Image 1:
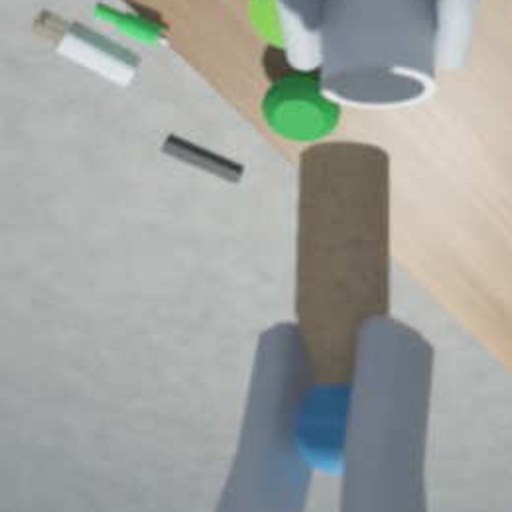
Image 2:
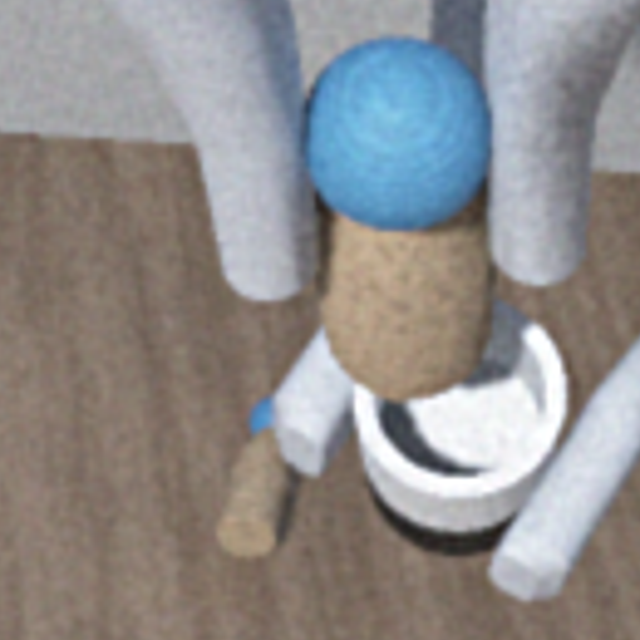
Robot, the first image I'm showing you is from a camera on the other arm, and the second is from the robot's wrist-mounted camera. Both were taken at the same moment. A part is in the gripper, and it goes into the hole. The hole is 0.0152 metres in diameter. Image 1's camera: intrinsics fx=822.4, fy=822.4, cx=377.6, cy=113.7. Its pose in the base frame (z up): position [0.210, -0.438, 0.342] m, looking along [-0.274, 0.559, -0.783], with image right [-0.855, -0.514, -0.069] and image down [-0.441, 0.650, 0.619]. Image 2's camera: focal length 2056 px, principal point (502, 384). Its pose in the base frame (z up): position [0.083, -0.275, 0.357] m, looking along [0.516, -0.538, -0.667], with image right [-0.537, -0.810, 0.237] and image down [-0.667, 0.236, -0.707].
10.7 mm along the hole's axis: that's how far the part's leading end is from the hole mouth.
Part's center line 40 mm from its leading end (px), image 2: (397, 129)
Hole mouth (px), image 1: (378, 89)
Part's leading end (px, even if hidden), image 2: (408, 322)
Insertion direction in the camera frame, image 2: [-0.03, 0.27, 0.96]
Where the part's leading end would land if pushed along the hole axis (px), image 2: (411, 359)
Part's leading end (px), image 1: (344, 153)
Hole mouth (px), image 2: (459, 392)
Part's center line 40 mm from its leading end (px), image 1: (340, 432)
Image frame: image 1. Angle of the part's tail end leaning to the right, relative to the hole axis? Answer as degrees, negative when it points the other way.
0.0
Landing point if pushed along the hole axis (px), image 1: (345, 88)
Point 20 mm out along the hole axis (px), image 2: (461, 322)
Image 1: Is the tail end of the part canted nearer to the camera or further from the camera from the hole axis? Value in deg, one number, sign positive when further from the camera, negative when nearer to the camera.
0.0
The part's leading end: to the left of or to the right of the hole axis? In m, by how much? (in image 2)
Left, 0.0041 m
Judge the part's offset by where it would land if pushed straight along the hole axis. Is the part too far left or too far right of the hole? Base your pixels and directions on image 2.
left
